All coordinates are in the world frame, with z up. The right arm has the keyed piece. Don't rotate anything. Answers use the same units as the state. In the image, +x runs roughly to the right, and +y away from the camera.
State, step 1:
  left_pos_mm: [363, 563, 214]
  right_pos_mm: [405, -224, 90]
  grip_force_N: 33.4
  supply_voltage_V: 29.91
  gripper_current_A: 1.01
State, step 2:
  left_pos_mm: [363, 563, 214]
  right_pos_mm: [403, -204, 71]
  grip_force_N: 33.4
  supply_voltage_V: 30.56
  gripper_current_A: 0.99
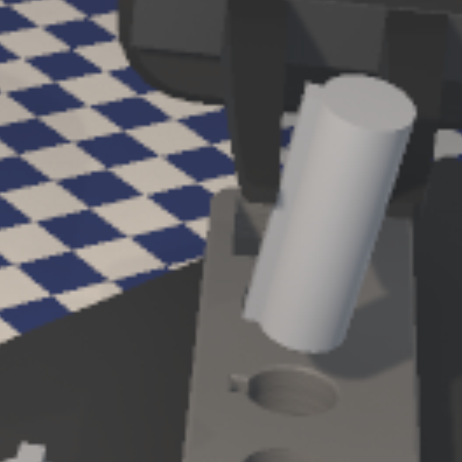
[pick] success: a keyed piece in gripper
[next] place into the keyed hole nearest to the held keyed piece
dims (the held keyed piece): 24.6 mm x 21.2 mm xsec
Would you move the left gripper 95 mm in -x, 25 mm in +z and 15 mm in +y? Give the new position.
[268, 578, 239]
